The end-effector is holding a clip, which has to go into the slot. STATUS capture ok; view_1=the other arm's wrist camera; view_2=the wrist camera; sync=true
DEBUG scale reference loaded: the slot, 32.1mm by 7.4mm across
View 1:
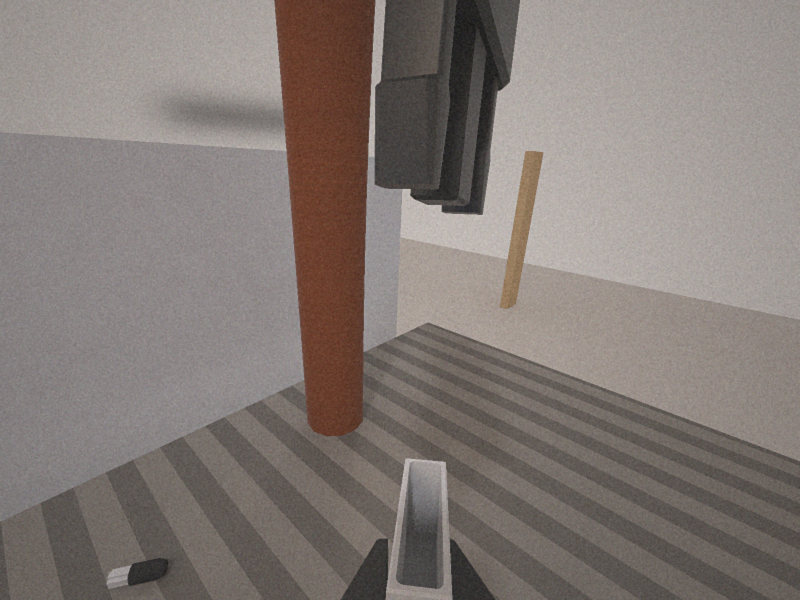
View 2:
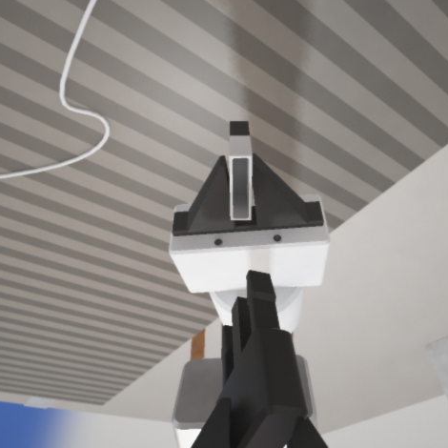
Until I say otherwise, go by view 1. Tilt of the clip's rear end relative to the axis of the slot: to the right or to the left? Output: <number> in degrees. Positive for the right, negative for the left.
2
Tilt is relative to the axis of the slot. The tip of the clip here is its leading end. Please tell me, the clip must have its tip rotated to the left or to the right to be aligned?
To the right.
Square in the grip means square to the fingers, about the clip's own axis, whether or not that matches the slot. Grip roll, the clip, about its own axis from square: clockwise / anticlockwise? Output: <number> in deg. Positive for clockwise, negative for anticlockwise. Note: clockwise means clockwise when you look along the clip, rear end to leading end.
18
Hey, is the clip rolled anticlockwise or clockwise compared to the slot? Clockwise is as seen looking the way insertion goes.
clockwise
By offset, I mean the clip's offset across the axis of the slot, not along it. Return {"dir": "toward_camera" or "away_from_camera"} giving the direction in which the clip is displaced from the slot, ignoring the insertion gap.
{"dir": "toward_camera"}
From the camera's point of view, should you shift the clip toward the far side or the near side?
The far side
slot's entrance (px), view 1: (423, 510)
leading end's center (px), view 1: (440, 202)
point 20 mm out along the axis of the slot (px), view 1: (428, 415)
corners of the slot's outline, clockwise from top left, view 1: (410, 460), (441, 463), (444, 589), (395, 583)
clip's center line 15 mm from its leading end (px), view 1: (451, 88)
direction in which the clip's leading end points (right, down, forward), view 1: [-0.08, 0.98, 0.19]
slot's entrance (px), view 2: (240, 189)
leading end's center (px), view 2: (244, 303)
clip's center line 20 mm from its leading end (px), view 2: (250, 365)
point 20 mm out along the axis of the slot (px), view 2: (241, 215)
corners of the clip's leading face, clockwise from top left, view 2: (248, 269), (270, 273), (241, 333), (221, 330)
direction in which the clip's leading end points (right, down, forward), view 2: [-0.06, -0.49, 0.87]
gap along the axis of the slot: 57 mm
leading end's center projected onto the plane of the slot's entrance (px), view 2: (240, 203)
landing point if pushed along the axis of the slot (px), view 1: (421, 541)
